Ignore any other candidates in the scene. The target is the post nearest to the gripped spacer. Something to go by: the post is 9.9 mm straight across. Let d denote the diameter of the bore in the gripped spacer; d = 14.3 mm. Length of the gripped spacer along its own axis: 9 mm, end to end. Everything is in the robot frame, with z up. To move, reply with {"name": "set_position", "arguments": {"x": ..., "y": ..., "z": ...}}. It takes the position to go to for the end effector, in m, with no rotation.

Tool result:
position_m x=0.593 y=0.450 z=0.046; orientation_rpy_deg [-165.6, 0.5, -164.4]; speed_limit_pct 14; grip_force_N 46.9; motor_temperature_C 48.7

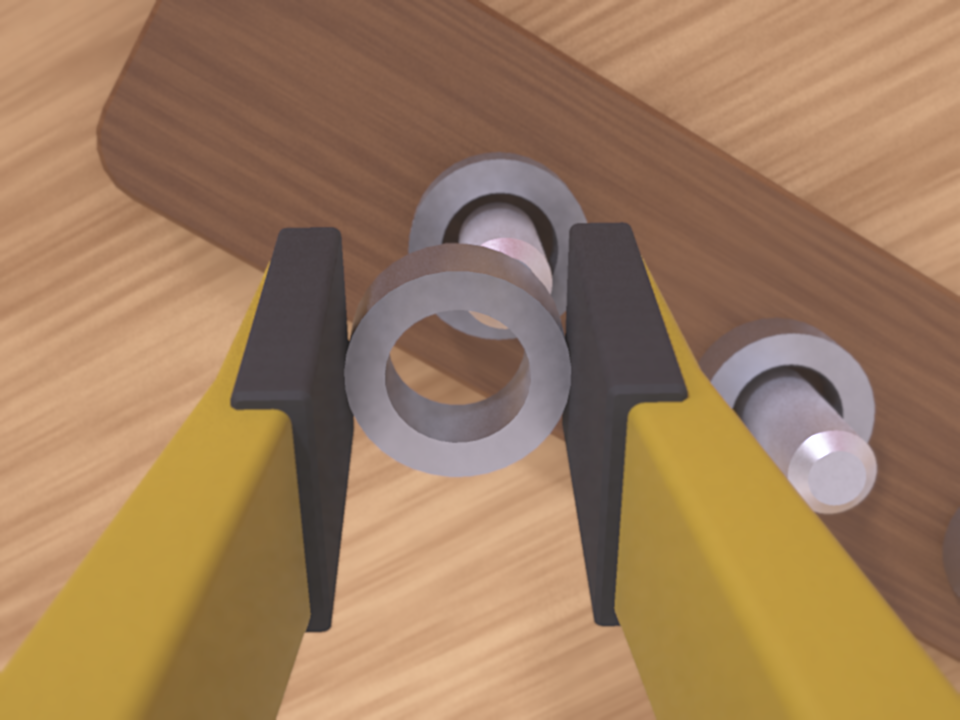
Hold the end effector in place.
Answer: {"name": "set_position", "arguments": {"x": 0.593, "y": 0.450, "z": 0.046}}
